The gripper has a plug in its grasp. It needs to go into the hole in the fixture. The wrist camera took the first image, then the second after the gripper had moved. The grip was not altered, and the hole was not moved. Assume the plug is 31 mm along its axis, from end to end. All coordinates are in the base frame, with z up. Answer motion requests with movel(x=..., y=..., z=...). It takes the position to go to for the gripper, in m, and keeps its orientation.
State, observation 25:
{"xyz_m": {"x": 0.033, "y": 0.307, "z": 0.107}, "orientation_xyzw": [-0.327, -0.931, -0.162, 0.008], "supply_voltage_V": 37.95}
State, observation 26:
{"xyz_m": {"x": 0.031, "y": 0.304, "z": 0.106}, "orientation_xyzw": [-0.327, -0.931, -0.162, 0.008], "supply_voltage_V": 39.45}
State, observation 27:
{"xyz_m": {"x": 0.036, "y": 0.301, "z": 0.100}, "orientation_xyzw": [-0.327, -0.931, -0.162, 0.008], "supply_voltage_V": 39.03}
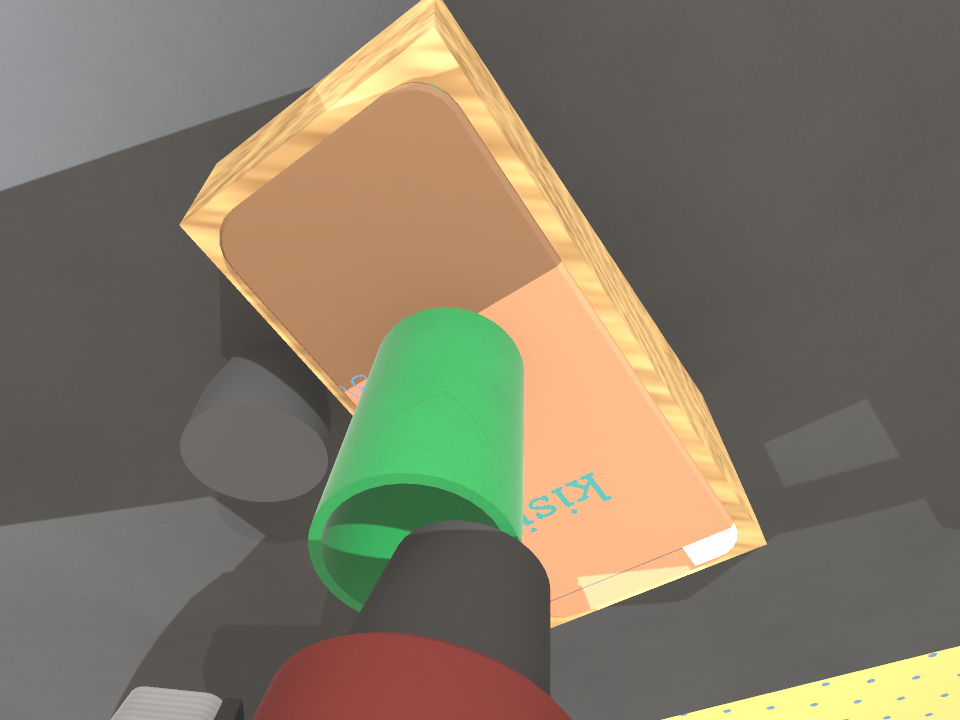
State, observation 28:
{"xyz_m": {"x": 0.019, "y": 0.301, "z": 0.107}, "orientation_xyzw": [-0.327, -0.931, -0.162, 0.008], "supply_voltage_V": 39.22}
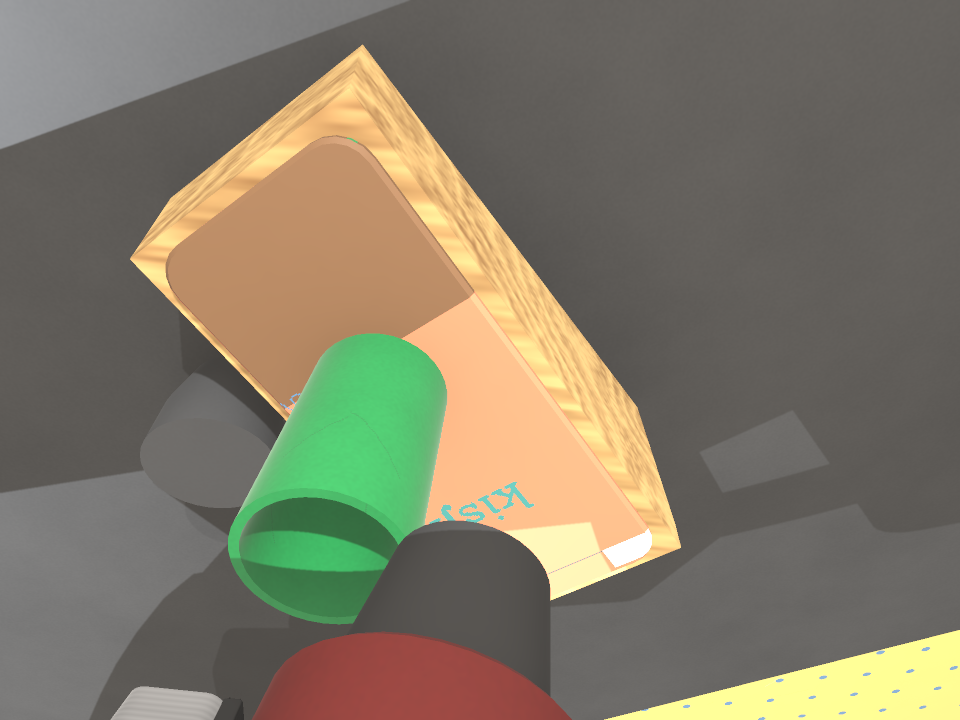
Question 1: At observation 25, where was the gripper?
{"x": 0.033, "y": 0.307, "z": 0.107}

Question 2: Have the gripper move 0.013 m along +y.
movel(x=0.019, y=0.314, z=0.107)
